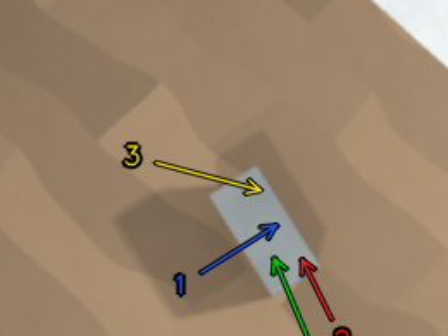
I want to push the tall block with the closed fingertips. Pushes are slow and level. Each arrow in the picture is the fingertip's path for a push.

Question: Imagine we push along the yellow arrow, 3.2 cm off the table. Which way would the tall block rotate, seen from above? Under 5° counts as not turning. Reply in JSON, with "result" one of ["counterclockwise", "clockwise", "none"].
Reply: {"result": "clockwise"}

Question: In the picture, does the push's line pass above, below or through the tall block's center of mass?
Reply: Above it

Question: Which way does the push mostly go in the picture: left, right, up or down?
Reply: right

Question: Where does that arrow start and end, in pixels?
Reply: From [155, 162] to [260, 190]
